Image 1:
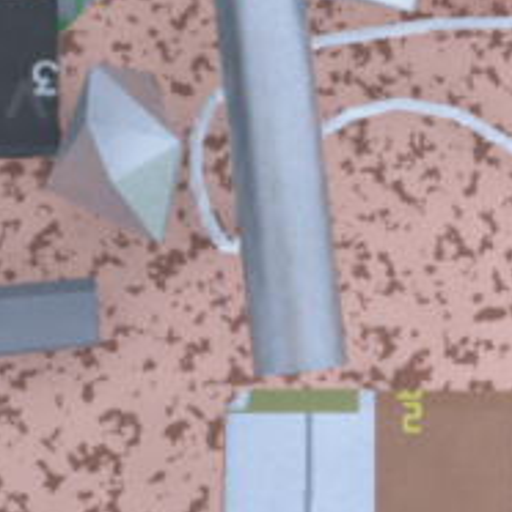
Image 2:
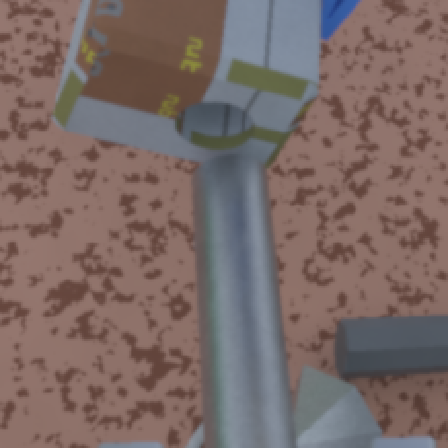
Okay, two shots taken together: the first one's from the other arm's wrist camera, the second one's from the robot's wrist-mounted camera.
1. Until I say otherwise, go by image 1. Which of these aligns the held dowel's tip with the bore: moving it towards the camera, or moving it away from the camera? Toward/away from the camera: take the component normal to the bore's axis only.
towards

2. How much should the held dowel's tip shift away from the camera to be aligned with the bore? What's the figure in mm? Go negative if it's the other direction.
-8.6

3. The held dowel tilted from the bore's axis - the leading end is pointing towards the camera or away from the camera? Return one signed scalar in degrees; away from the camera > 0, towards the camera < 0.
5

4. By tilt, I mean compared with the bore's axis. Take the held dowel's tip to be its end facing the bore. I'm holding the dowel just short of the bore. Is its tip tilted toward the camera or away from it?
Away from the camera.

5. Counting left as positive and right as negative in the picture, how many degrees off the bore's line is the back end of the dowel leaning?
7°

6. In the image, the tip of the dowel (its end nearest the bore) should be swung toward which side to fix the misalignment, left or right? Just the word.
left
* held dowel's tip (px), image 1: (301, 370)
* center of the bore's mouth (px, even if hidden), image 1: (341, 391)
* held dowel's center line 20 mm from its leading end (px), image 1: (283, 215)
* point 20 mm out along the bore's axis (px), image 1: (343, 228)
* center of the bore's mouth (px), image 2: (215, 126)
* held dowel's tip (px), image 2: (229, 177)
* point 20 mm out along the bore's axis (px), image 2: (202, 234)
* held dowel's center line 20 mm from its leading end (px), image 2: (237, 282)
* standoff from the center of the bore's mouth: 2.9 mm
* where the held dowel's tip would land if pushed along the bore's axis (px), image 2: (231, 163)
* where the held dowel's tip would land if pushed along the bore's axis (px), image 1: (300, 393)

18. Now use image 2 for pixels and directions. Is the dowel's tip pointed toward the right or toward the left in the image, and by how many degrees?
Toward the left, 8°

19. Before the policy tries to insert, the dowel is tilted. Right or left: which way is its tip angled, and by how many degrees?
Left, 8 degrees
